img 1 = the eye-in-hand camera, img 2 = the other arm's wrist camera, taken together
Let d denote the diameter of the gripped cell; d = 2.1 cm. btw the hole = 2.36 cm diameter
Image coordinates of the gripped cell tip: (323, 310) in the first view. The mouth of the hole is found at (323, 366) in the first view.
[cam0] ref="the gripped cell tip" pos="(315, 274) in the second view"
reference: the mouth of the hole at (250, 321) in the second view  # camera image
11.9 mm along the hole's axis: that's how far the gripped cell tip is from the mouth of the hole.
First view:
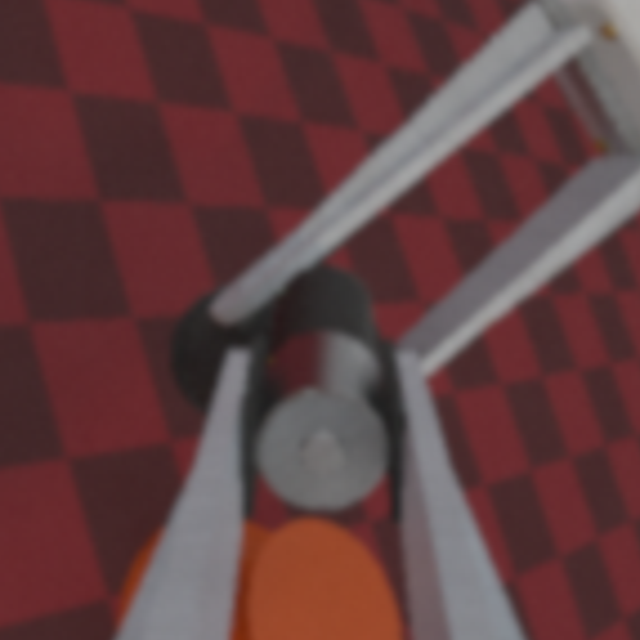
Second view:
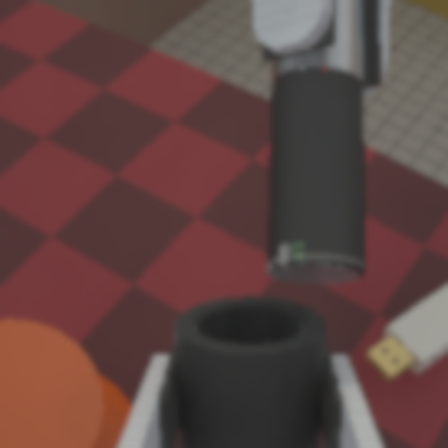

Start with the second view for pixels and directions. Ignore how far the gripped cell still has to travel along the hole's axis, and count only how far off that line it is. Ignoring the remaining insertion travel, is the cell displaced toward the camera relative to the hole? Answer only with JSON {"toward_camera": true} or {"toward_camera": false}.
{"toward_camera": true}
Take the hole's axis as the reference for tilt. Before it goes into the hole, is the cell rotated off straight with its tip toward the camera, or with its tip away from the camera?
It's rotated with its tip toward the camera.
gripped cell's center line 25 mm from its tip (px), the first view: (323, 351)
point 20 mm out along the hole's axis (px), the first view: (366, 372)
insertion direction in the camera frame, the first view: [-0.41, -0.03, 0.91]
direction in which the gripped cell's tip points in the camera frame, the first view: [0.04, -0.33, 0.94]
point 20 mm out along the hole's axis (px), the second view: (250, 233)
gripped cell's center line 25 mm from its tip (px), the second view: (317, 163)
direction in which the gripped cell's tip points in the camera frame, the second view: [-0.03, 0.99, -0.14]
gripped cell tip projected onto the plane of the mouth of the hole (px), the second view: (314, 327)
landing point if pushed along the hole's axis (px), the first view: (299, 309)
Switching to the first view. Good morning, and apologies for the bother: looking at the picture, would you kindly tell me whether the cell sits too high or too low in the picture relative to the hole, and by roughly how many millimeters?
Too high, by 12 mm
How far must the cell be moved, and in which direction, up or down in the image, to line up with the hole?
12 mm down
